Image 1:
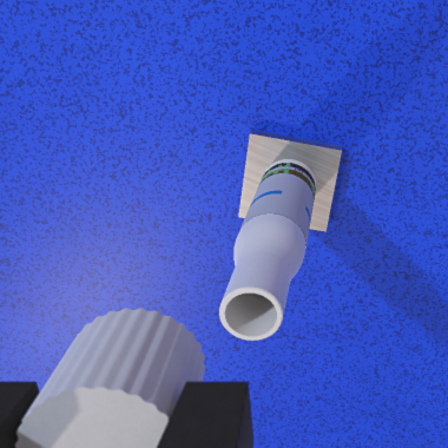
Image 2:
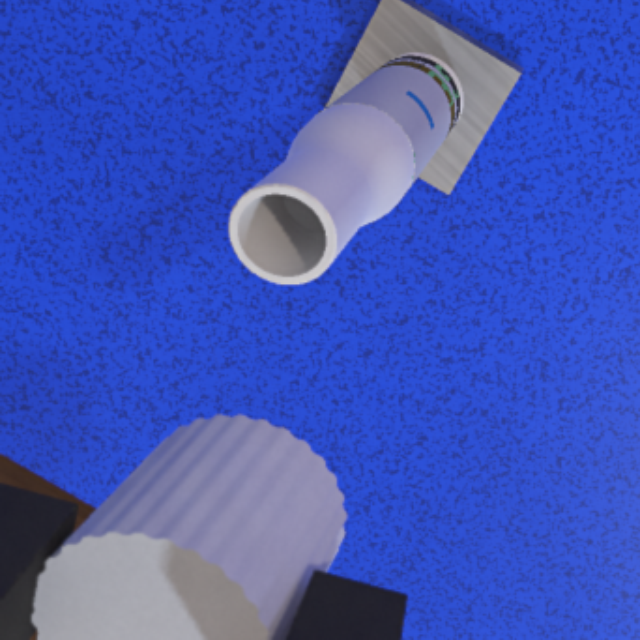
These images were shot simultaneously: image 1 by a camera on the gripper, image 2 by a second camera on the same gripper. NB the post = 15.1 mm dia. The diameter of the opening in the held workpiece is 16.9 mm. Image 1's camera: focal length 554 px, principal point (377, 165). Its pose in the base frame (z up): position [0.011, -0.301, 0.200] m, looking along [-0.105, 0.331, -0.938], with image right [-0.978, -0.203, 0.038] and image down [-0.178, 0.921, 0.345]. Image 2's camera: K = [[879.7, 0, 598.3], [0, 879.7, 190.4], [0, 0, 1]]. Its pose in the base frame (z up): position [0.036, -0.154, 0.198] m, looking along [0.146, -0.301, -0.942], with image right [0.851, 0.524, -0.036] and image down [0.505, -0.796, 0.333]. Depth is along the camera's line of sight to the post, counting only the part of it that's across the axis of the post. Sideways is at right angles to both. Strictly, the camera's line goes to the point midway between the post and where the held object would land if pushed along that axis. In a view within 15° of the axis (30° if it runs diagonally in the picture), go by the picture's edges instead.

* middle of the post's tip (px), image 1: (251, 315)
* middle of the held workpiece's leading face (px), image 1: (139, 363)
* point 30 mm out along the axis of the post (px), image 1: (222, 410)
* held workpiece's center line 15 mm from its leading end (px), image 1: (108, 432)
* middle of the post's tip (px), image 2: (281, 236)
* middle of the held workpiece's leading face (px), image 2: (246, 503)
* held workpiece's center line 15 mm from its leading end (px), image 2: (170, 608)
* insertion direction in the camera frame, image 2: [0.04, -0.33, 0.94]
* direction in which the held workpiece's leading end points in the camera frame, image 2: [0.09, -0.31, 0.95]
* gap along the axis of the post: 33.3 mm
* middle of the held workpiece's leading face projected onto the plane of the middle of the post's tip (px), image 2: (342, 349)
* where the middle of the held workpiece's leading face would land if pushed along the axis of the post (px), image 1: (192, 263)
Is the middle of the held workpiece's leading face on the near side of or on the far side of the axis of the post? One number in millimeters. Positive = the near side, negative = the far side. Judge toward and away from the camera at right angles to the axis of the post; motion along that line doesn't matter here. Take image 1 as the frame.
8.0
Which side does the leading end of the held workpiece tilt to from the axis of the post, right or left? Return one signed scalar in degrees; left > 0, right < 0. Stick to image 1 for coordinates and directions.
3
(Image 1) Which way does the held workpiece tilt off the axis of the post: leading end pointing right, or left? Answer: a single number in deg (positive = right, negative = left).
-3
